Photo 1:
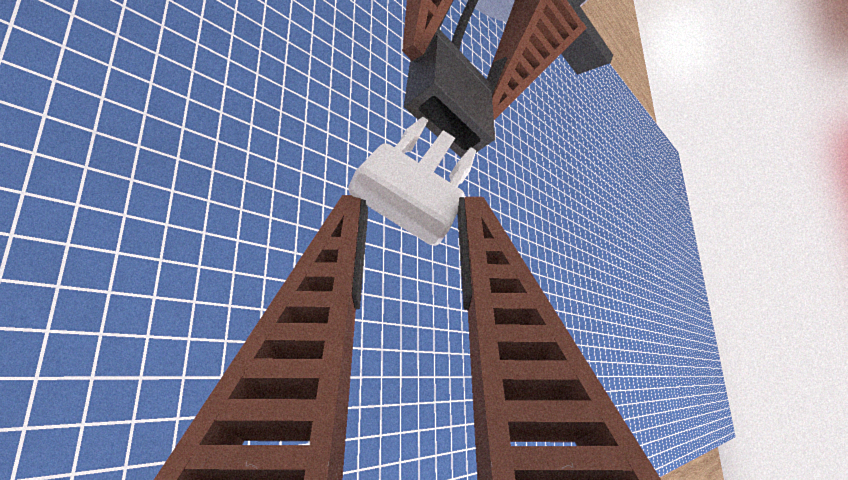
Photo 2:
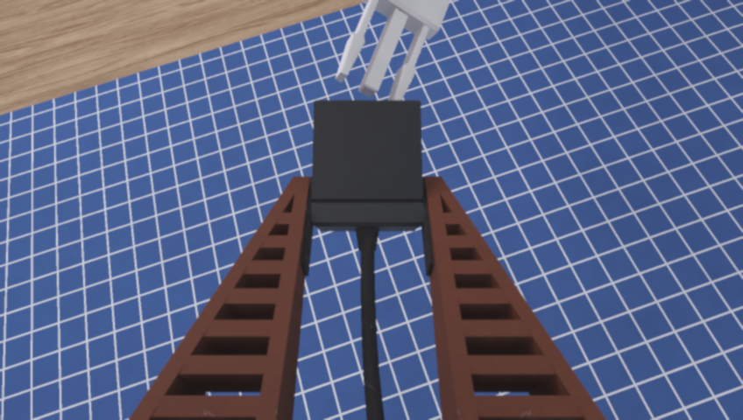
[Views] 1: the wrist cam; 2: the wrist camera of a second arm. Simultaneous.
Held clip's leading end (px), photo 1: (444, 141)
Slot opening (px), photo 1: (450, 124)
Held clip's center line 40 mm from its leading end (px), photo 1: (402, 202)
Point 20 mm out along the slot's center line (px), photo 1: (449, 166)
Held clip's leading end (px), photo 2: (367, 91)
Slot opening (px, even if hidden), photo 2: (367, 109)
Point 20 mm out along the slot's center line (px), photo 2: (367, 46)
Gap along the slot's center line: 7 mm
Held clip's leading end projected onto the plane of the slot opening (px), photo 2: (367, 113)
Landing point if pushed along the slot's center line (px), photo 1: (445, 128)
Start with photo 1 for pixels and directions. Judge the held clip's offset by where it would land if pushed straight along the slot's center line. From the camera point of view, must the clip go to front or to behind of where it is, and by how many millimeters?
To front, 2 mm
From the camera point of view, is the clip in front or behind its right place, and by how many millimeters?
Behind, 2 mm
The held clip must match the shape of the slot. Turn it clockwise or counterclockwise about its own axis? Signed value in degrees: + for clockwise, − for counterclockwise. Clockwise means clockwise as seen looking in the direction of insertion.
21
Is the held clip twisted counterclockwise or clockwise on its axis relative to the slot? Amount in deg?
Counterclockwise, 21°
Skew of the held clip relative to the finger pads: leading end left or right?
Right
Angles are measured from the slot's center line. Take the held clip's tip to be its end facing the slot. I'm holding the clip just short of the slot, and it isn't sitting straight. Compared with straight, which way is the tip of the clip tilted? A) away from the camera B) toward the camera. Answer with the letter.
A
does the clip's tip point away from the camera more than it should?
yes
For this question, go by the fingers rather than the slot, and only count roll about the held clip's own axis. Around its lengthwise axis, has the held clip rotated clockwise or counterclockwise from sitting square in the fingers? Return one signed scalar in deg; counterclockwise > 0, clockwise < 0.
-26
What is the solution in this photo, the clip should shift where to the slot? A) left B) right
B
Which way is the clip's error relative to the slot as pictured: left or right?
Left
